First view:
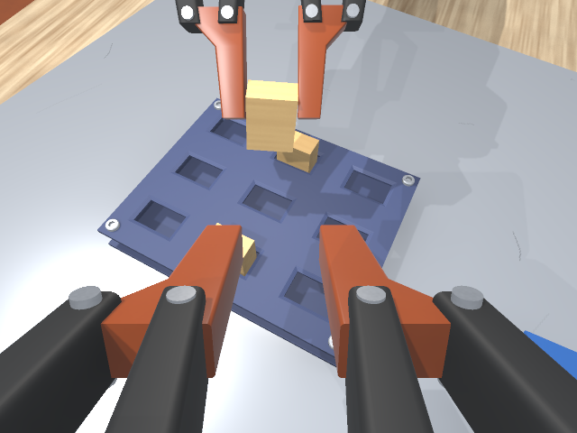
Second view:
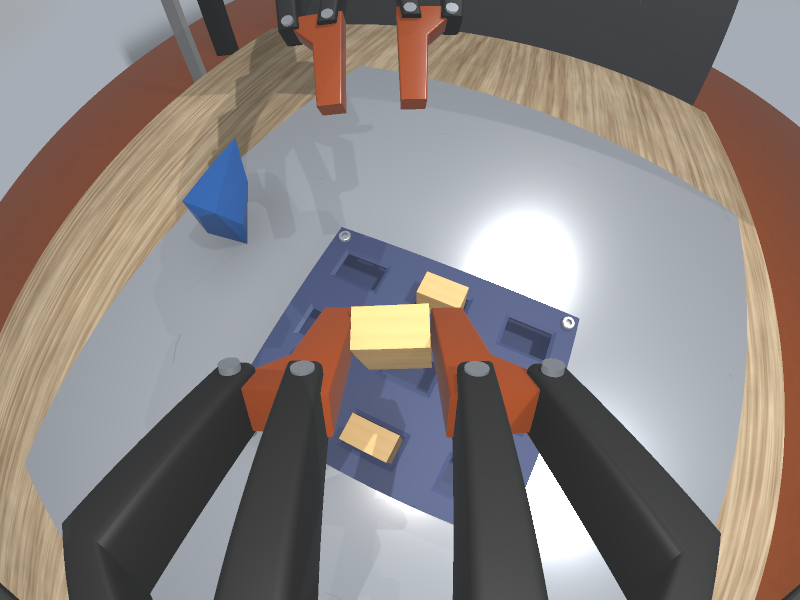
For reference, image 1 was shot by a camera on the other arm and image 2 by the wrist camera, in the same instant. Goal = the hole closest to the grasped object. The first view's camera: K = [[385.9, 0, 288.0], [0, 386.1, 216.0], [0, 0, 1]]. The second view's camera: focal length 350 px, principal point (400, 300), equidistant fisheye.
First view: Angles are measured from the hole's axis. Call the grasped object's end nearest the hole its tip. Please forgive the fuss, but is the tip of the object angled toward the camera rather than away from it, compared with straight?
Yes
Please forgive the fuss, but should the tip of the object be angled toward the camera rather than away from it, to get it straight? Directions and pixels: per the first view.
No
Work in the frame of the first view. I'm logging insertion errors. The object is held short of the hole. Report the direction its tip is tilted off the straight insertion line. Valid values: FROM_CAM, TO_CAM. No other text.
TO_CAM
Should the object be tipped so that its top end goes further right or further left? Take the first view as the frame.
left
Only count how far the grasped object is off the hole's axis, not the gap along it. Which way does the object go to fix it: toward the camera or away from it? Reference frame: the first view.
Toward the camera, 5.5 mm.
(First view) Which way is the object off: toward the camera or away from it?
Away from the camera, 5.5 mm.
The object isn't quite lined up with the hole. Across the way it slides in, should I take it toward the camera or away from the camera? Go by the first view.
toward
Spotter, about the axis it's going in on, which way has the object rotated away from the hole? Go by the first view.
Counterclockwise
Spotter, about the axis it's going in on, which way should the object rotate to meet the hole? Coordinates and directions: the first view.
Clockwise
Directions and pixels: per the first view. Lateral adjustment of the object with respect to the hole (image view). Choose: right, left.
Left
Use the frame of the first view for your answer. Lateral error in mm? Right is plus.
2.8 mm
